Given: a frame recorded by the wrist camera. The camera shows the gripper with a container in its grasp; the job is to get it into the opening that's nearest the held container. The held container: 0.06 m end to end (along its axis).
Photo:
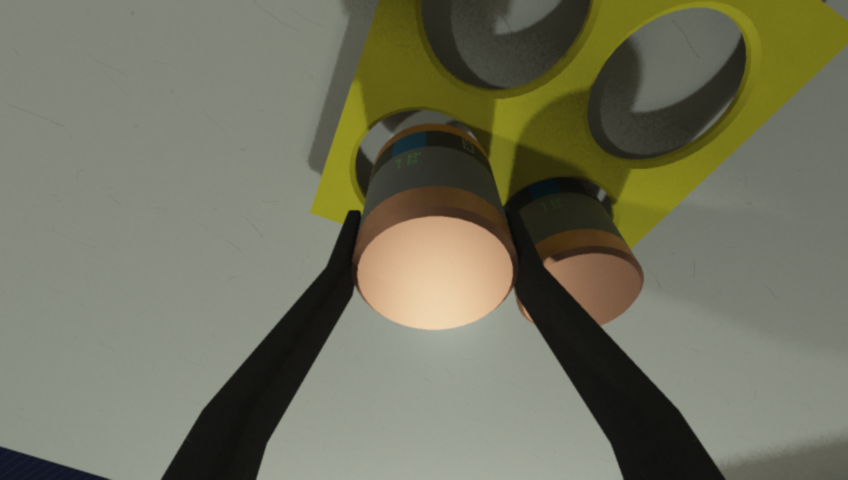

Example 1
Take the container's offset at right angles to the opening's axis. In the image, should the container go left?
Yes

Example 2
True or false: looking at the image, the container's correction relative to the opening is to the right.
False

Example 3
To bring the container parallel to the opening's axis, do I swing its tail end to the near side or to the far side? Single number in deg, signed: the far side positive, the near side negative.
1

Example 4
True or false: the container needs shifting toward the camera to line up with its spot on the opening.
False

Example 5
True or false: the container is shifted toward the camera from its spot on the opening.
True

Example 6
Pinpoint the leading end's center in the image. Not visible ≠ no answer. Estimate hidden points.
(431, 178)

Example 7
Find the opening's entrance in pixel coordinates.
(419, 176)

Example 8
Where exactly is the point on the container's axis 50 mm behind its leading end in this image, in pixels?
(434, 257)

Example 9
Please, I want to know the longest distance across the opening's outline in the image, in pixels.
131 px

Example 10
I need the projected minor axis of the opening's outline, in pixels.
116 px

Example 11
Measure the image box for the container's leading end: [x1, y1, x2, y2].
[377, 126, 485, 222]

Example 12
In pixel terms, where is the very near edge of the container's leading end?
(433, 126)

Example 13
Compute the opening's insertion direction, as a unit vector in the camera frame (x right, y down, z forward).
[0.01, -0.63, 0.78]

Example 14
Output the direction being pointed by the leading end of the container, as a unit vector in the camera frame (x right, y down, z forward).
[0.00, -0.62, 0.79]

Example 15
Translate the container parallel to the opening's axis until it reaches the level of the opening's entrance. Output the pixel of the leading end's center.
(431, 170)

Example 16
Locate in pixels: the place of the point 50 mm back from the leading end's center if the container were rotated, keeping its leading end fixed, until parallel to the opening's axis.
(432, 259)

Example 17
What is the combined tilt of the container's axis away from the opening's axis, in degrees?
1°
